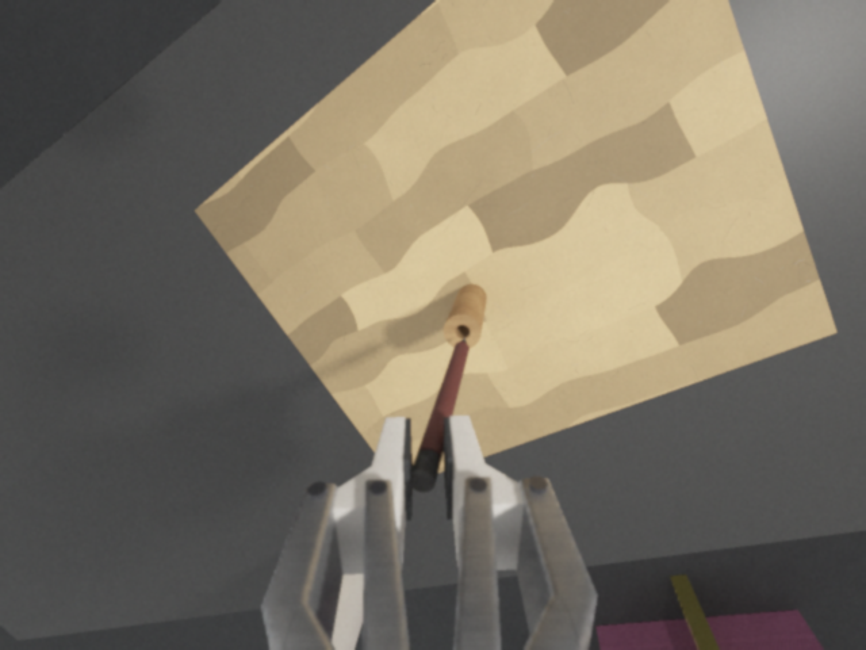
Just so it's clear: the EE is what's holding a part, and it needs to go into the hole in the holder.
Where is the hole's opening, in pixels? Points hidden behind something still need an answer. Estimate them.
(462, 332)

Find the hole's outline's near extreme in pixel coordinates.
(463, 325)

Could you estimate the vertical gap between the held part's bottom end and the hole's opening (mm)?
9.4 mm

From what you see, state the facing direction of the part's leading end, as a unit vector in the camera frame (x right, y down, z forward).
[0.19, -0.34, 0.92]

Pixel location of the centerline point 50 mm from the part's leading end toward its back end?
(452, 380)

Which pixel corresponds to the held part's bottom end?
(464, 338)

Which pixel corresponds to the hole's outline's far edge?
(460, 338)

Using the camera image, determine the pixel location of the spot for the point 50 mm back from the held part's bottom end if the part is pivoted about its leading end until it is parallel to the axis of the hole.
(453, 383)

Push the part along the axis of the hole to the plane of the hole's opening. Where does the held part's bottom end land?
(466, 332)

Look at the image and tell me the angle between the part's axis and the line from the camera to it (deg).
23°

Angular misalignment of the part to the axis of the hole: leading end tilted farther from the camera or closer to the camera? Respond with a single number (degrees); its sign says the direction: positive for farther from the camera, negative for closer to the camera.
+1
